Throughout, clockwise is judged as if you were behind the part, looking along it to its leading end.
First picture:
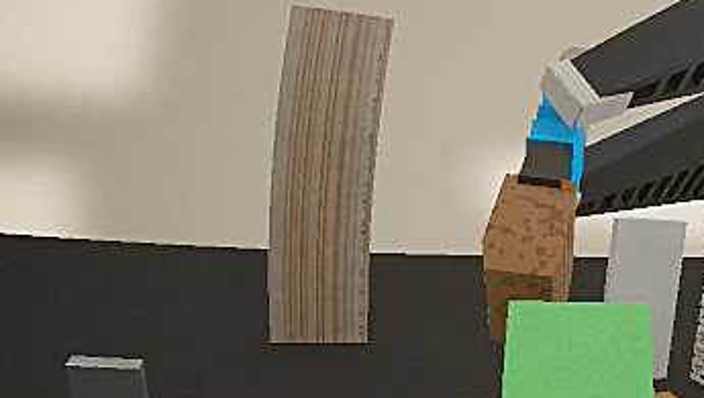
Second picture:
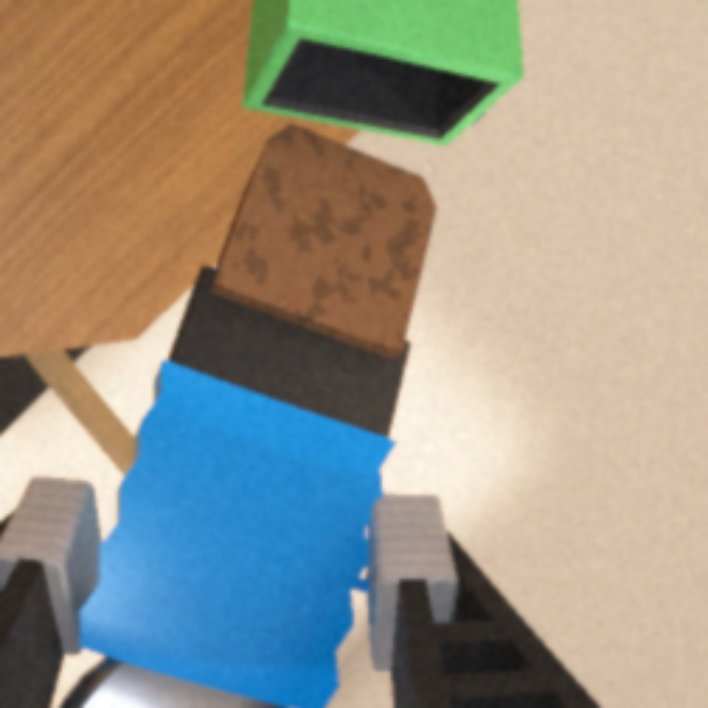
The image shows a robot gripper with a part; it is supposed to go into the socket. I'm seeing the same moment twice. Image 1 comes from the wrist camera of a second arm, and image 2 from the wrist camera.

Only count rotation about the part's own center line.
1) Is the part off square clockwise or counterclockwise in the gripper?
Clockwise
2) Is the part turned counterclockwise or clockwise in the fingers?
Clockwise
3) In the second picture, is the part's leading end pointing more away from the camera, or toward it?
Away
